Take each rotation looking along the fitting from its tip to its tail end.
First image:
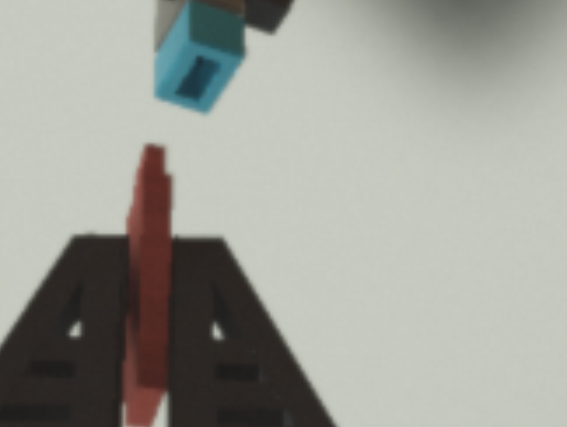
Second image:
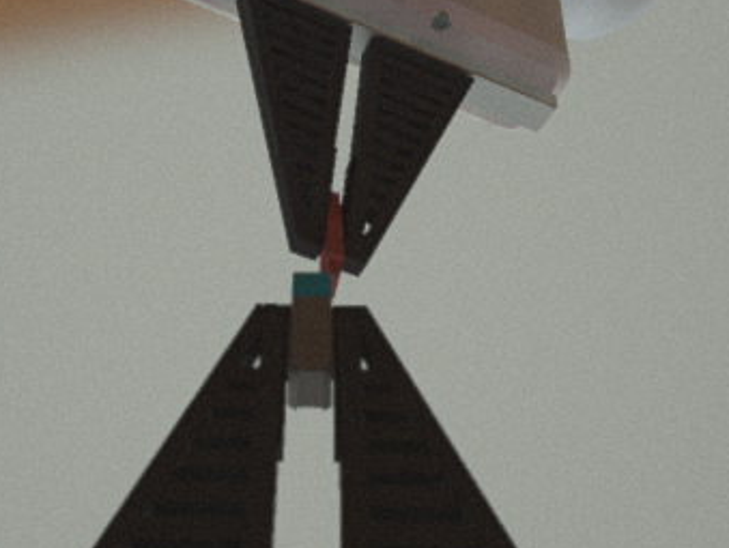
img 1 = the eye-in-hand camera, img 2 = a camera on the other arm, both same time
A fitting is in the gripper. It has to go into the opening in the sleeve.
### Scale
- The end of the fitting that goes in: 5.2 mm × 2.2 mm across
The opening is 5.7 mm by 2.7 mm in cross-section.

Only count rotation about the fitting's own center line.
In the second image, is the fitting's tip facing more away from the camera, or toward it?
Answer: Toward
